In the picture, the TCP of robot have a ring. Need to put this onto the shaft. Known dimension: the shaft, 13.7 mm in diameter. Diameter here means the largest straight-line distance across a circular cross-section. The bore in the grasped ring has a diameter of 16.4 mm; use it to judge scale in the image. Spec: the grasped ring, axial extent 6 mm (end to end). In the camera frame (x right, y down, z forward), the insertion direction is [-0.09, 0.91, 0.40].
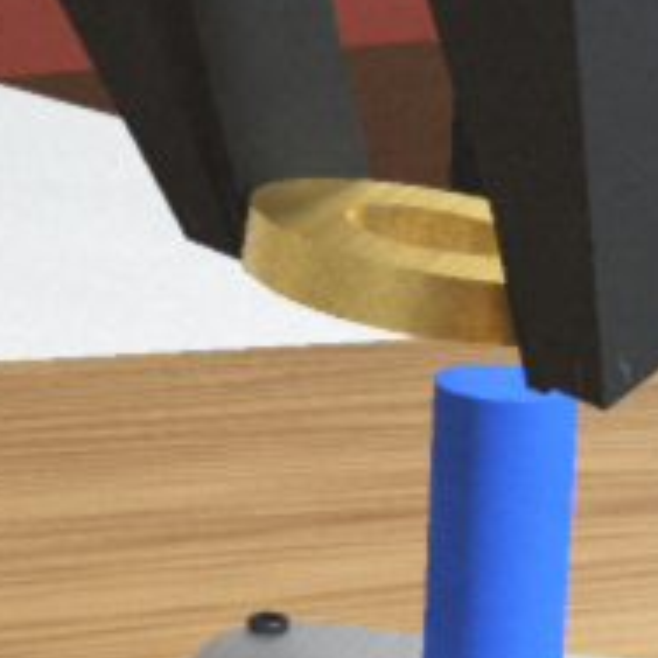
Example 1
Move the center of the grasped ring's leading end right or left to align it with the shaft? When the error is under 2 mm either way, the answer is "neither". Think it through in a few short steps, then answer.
Lower end at (429, 293), shaft at (506, 382)
Gap along the axis ≈ 10.9 mm
Pushed straight on, it lands at (424, 411)
Its miss has a component of 80.5 px left
Scale that way ≈ 10.83 px/mm
Offset = 80.5 / 10.83 = 7.4 mm
Answer: Right
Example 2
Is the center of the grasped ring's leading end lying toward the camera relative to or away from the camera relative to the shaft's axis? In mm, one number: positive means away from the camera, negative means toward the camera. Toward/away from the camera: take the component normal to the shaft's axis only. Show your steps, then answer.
Lower end at (429, 293), shaft at (506, 382)
Gap along the axis ≈ 10.9 mm
Pushed straight on, it lands at (424, 411)
Its miss has a component of 34.6 px toward the camera
Scale that way ≈ 2.83 px/mm
Offset = 34.6 / 2.83 = 12.2 mm
Answer: -12.2
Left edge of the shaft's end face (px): (433, 377)
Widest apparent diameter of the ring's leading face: 375 px
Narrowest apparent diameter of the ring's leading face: 89 px
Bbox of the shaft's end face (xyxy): [434, 363, 578, 401]
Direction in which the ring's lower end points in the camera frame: [-0.20, 0.90, 0.39]
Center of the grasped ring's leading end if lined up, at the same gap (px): (512, 268)
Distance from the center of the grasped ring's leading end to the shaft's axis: 14.3 mm
